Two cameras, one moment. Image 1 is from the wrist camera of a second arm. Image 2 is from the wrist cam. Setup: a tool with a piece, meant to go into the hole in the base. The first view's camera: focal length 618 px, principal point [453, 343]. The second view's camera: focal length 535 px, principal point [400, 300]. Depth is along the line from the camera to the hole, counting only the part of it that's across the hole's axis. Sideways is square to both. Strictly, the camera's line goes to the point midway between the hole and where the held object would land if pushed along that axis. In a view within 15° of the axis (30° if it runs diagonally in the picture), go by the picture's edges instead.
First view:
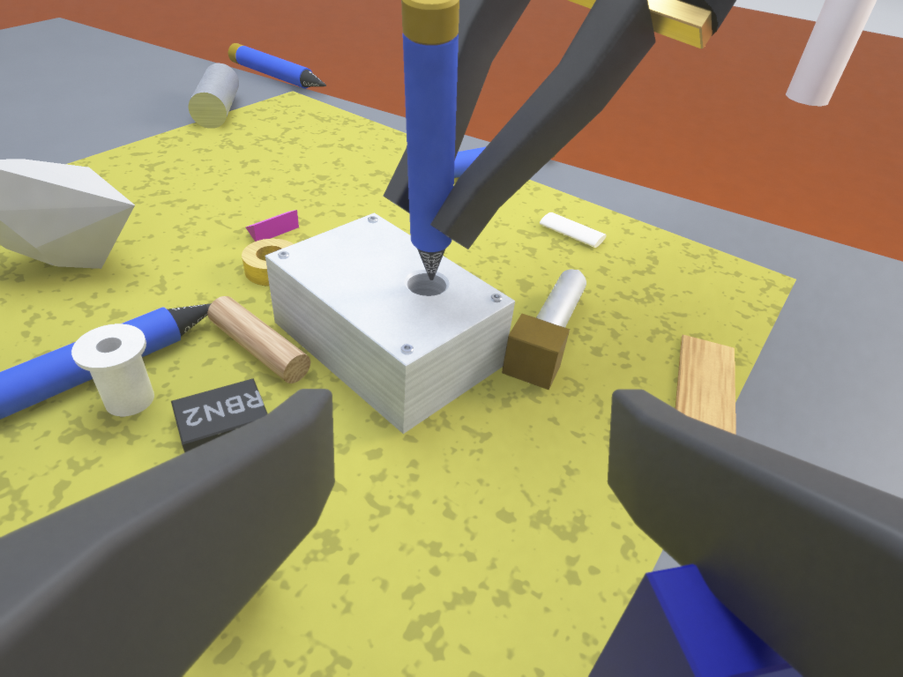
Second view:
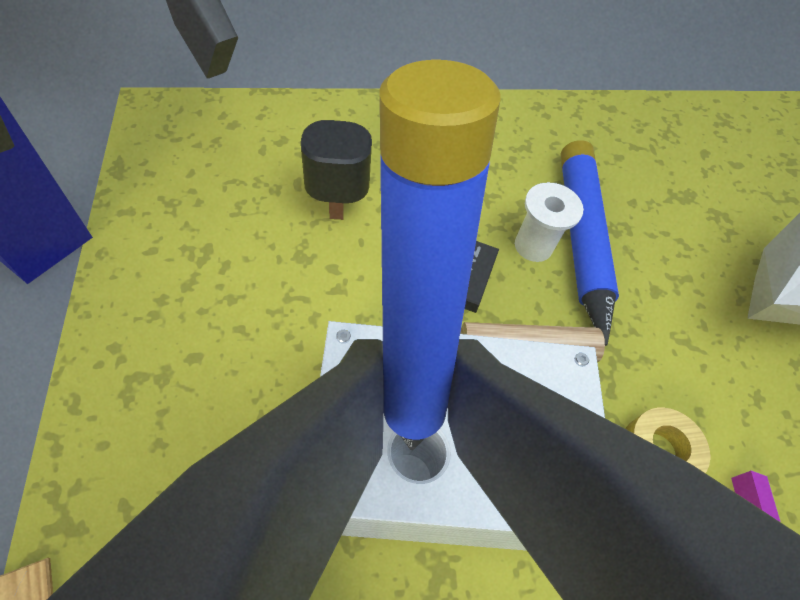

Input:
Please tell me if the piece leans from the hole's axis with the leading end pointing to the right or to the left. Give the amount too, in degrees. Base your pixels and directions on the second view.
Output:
Right, 7.3°
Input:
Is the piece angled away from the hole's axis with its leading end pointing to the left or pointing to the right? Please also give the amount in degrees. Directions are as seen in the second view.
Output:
Right, 7.3°
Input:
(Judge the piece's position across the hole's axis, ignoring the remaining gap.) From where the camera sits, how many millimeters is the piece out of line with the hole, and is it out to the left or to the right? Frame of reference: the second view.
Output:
2.3 mm, to the left
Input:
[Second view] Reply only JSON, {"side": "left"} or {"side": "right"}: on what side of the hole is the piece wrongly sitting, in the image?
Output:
{"side": "left"}
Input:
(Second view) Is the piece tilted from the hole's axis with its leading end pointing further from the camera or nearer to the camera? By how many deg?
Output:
Nearer, 6.9°
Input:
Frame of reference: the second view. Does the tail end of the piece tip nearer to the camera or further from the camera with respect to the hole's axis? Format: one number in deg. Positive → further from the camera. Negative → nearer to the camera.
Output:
6.9
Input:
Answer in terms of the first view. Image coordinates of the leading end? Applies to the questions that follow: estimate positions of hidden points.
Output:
[431, 279]
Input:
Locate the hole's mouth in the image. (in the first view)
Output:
[426, 282]
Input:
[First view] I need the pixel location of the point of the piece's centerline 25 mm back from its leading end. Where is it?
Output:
[431, 231]
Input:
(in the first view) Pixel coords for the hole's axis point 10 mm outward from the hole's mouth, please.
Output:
[428, 262]
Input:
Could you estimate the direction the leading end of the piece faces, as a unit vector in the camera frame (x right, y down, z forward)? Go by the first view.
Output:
[-0.03, 0.63, 0.77]
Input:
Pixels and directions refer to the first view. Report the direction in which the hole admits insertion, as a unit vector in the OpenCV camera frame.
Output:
[-0.08, 0.75, 0.66]
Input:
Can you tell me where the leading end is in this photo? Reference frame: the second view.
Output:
[411, 447]
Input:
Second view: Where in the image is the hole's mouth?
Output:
[419, 451]
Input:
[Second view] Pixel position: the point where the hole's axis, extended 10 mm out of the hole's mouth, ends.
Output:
[423, 441]
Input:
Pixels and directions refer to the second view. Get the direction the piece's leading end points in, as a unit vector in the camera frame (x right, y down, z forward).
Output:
[-0.02, 0.64, 0.76]
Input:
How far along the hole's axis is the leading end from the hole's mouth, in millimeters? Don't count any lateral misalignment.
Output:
3.0 mm
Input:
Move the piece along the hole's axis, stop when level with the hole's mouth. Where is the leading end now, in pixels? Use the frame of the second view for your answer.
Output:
[410, 450]
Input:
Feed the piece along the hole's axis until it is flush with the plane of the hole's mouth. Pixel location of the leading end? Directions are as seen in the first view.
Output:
[431, 285]
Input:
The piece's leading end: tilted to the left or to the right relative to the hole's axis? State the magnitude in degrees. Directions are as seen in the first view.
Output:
Right, 2.9°
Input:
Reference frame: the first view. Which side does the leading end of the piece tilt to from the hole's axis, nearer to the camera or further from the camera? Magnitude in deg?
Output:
Further, 9.6°
